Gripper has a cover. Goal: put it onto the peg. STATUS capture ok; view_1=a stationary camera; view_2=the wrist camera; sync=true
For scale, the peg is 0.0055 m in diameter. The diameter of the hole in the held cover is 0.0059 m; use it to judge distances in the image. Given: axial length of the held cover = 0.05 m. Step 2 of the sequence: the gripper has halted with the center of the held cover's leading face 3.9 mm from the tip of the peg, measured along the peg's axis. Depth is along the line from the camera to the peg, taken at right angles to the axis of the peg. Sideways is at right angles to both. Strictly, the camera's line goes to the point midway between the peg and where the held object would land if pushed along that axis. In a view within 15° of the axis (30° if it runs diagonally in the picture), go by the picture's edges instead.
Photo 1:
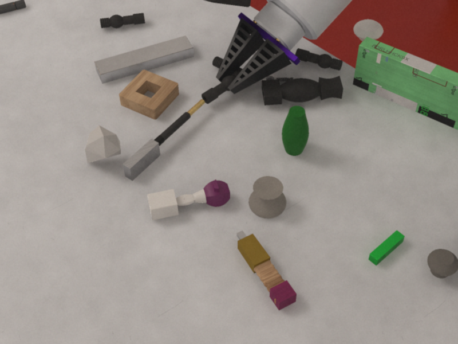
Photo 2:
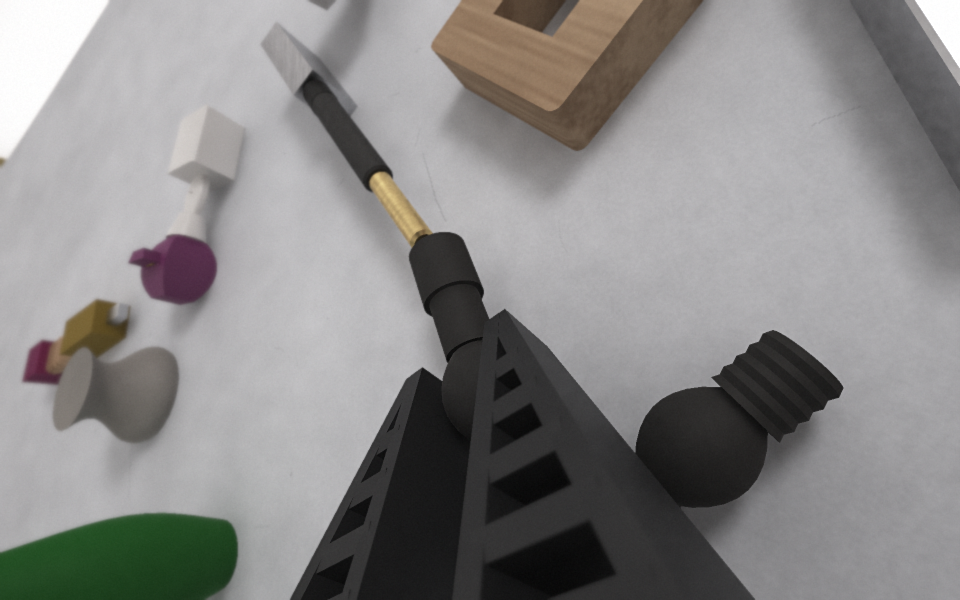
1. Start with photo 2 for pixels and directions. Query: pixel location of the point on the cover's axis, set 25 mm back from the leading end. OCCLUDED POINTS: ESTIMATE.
(474, 355)

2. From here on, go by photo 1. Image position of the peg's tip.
(203, 101)

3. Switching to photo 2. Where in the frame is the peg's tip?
(423, 241)

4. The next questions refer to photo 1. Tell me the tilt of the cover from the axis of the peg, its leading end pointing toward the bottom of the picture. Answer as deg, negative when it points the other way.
-8

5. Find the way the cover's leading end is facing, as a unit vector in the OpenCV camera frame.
[-0.76, 0.54, -0.36]

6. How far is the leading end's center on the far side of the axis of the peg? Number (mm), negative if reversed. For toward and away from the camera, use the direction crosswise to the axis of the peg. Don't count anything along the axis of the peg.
+1.2

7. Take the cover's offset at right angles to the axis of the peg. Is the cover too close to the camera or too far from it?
Too far

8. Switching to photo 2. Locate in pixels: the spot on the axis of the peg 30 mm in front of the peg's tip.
(498, 346)

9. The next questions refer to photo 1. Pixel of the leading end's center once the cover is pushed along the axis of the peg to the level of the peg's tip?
(202, 101)

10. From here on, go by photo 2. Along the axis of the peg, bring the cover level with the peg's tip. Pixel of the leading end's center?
(428, 239)

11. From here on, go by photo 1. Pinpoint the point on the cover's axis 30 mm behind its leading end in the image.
(227, 84)

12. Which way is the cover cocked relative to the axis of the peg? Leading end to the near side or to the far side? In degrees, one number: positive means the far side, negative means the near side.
+10

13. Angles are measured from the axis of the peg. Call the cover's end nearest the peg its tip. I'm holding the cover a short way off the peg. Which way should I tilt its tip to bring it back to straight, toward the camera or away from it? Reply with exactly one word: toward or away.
toward

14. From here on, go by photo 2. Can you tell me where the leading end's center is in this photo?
(437, 251)

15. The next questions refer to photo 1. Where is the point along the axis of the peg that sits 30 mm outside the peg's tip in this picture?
(221, 84)

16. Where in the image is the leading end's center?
(204, 98)

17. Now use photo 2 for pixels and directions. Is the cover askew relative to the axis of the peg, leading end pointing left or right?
right

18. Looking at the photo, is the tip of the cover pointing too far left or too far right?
It's pointing too far right.
